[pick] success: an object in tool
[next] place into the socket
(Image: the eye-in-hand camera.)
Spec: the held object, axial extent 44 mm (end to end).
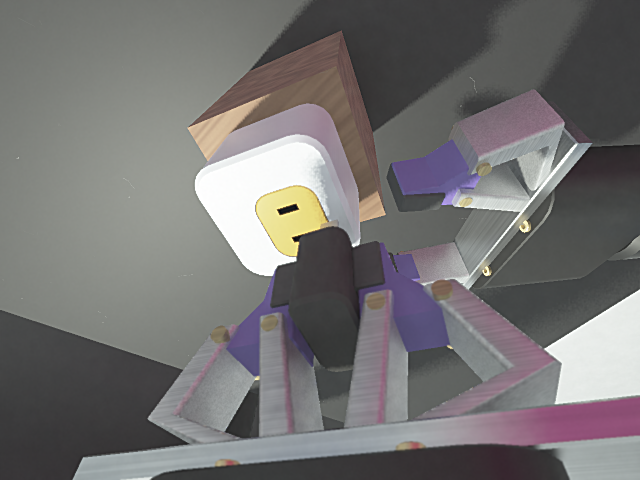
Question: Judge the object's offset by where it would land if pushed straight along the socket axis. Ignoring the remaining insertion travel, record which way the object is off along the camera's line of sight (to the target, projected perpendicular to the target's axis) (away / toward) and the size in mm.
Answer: Away, 2.0 mm
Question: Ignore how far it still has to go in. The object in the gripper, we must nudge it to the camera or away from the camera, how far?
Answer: To the camera, 2.0 mm.
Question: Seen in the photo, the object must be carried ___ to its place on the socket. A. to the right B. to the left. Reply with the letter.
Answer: B
